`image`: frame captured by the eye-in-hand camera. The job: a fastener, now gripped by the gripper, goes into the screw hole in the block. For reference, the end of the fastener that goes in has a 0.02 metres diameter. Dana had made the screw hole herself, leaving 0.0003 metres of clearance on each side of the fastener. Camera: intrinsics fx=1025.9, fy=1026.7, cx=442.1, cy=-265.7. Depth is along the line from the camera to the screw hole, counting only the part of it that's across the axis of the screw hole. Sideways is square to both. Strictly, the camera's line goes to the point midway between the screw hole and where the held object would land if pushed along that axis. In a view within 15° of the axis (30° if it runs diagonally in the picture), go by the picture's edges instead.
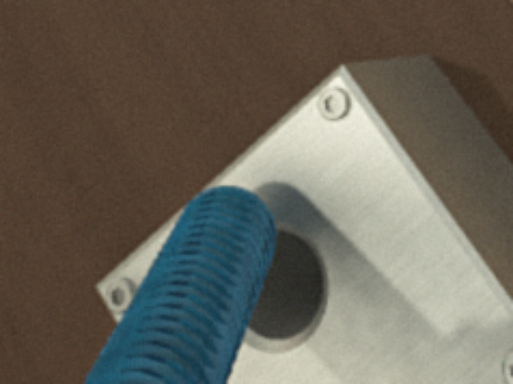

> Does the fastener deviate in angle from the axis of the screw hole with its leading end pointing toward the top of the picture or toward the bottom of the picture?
Up
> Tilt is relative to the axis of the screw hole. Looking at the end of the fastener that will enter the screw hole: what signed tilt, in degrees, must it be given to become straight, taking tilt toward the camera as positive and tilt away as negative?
5°
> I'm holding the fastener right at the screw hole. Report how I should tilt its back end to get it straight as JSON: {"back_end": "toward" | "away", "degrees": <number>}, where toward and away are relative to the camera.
{"back_end": "away", "degrees": 5}
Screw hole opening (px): (273, 286)
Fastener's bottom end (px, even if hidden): (228, 232)
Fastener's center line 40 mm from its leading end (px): (170, 358)
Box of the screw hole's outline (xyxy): [227, 231, 320, 342]
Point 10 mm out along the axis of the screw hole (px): (251, 298)
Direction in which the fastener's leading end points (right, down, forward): [0.02, -0.01, 1.00]
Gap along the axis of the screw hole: 13.2 mm
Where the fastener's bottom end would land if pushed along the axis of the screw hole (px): (257, 220)
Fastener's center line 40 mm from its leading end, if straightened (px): (114, 281)
